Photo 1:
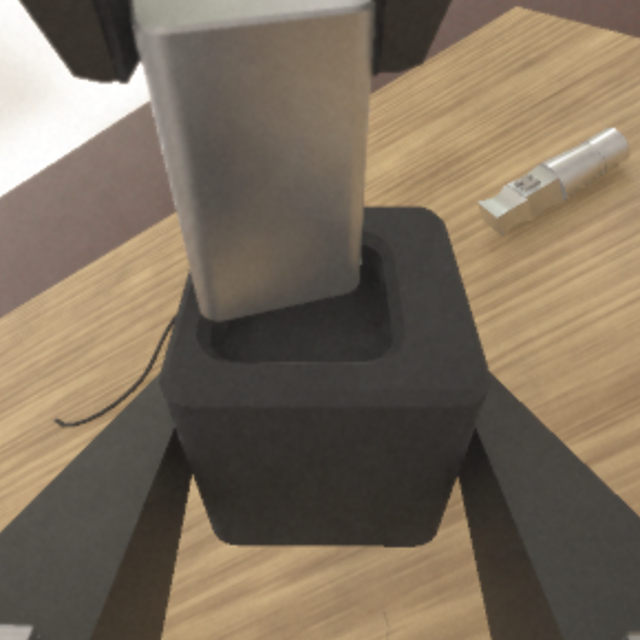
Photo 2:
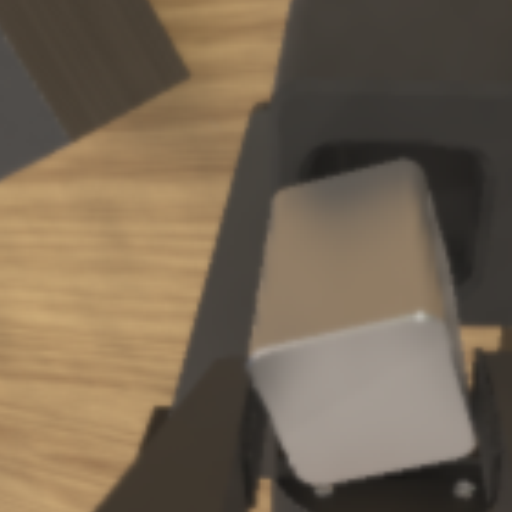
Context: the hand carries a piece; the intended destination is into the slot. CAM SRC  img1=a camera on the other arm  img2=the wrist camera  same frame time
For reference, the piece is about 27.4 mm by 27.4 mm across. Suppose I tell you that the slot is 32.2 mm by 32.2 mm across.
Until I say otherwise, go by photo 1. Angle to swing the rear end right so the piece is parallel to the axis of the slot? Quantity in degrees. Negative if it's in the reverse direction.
0
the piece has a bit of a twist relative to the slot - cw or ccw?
ccw
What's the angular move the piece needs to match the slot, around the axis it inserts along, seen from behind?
17 degrees clockwise
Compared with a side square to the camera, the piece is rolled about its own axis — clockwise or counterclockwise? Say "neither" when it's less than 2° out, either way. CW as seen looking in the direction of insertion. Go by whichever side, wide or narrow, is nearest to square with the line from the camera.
counterclockwise
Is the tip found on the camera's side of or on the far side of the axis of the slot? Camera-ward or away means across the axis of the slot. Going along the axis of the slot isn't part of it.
far side
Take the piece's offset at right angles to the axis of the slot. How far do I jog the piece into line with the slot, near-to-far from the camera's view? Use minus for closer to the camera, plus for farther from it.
-2.2 mm
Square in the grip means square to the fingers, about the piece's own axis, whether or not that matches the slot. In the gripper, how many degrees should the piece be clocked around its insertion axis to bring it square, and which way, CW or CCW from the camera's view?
14° CW
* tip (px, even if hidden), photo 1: [268, 258]
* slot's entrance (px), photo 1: [302, 288]
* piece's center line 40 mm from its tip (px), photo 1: [244, 21]
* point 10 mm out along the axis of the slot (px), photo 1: [300, 246]
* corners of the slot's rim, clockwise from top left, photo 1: [228, 236], [380, 235], [397, 354], [202, 354]
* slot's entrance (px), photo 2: [394, 228]
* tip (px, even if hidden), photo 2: [363, 237]
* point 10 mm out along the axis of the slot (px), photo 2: [397, 257]
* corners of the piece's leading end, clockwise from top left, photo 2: [270, 193], [416, 156], [449, 278], [315, 309]
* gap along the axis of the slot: 6.0 mm
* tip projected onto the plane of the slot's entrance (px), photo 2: [362, 219]
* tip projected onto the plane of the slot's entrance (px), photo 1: [270, 282]
